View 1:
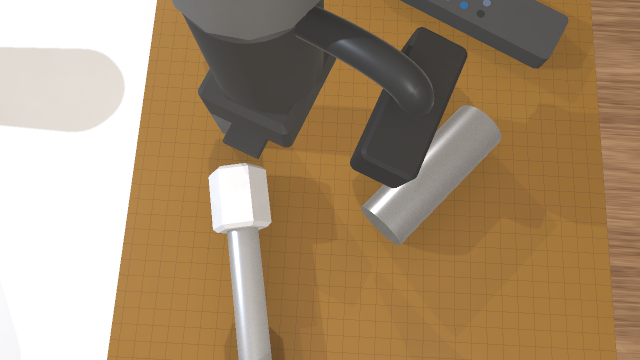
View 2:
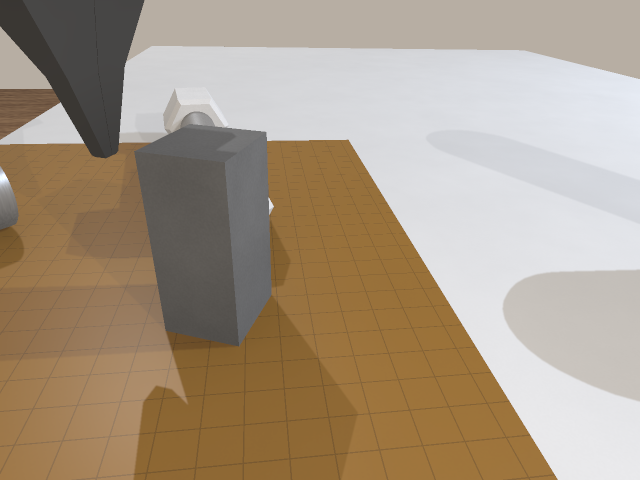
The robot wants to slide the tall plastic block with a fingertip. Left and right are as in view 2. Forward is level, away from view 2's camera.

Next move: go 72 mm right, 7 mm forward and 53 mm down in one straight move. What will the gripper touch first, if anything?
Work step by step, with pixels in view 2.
Path of the gripper's tip: [105, 155] to [312, 275]
Height above the table: 59 mm to 6 mm
After 27 mm, a finger hits the tall plastic block at [176, 130].
Answer: The tall plastic block
